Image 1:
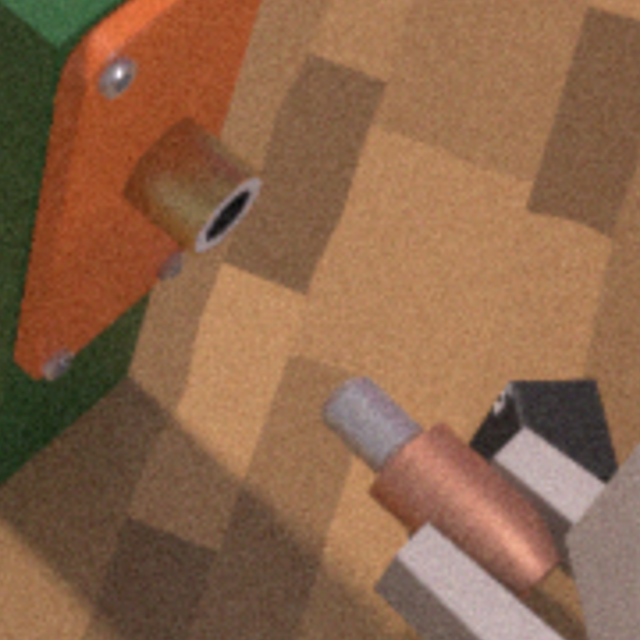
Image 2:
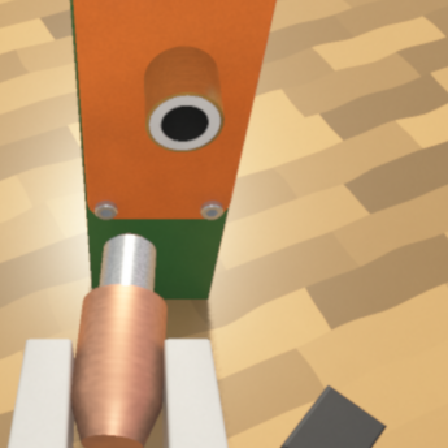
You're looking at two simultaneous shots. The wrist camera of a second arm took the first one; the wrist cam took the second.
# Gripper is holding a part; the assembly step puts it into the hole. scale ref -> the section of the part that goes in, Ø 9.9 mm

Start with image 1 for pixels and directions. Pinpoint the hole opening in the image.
(227, 215)
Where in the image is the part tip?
(338, 393)
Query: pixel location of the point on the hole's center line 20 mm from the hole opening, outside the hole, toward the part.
(323, 293)
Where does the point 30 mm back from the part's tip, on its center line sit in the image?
(486, 535)
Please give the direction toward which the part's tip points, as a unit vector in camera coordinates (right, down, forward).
[-0.61, -0.68, 0.40]
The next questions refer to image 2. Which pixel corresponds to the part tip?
(130, 245)
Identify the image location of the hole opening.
(184, 124)
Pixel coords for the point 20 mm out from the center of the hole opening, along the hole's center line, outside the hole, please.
(189, 193)
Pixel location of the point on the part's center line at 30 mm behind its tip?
(117, 390)
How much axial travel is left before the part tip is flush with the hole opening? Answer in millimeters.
33.2 mm
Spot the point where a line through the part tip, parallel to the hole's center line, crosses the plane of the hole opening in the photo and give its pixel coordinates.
(129, 122)
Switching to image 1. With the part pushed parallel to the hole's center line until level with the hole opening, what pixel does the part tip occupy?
(177, 257)
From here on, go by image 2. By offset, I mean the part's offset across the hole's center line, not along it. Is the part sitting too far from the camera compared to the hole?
No
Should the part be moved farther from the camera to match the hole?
Yes
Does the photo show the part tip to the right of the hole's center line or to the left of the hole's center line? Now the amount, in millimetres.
Left, 12.1 mm
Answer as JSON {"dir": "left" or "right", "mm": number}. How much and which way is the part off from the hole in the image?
{"dir": "left", "mm": 12.1}
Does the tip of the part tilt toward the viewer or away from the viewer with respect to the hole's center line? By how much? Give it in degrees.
Away, 1°
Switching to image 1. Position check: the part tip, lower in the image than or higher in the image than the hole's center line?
Lower
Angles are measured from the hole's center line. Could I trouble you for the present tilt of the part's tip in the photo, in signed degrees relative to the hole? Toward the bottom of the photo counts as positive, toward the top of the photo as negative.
-4°
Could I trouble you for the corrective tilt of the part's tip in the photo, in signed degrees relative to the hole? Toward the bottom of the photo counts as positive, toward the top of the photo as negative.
+4°
